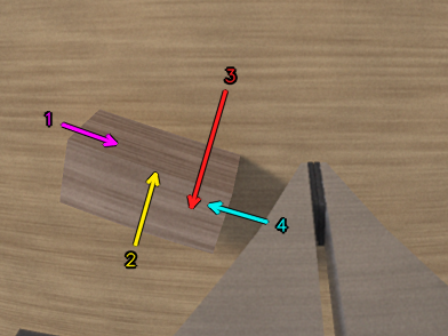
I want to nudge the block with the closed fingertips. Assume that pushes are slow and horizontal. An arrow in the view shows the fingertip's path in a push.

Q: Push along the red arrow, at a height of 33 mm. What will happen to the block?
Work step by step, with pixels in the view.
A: The push goes from [225, 91] to [191, 206].
In the view, it goes mostly down.
The center of mass is at [151, 178]. Projected to the push's height, it's at [147, 187].
The push's line passes right of the center of mass.
Pushing down, right of the center of mass, turns it clockwise.
Answer: It slides, and turns clockwise by about 35° (seen from above).
